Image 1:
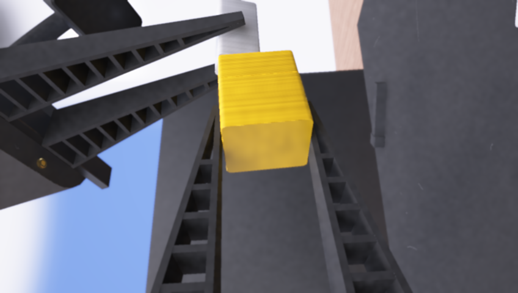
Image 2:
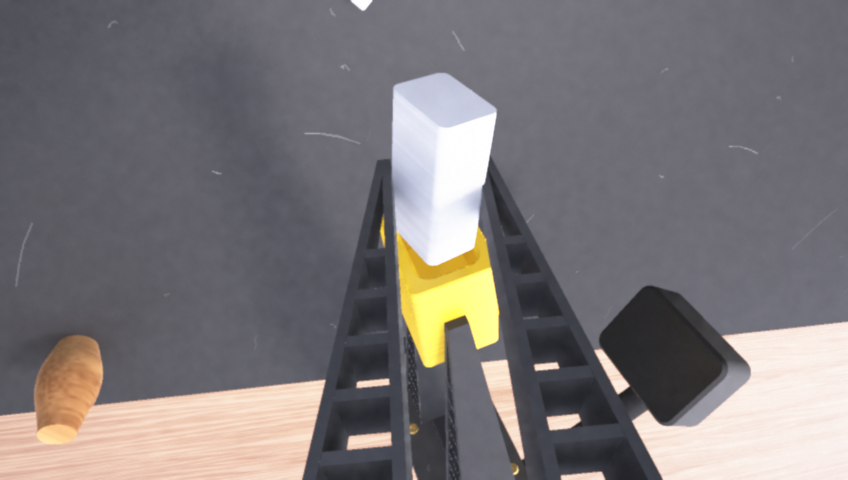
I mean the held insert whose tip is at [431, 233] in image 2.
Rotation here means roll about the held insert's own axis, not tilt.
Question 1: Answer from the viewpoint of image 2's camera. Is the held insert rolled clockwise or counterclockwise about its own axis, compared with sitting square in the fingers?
Counterclockwise

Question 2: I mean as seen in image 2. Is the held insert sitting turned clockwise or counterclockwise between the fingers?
Counterclockwise

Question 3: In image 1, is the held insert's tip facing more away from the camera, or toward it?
Toward

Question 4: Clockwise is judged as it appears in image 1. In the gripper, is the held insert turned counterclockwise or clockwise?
Clockwise
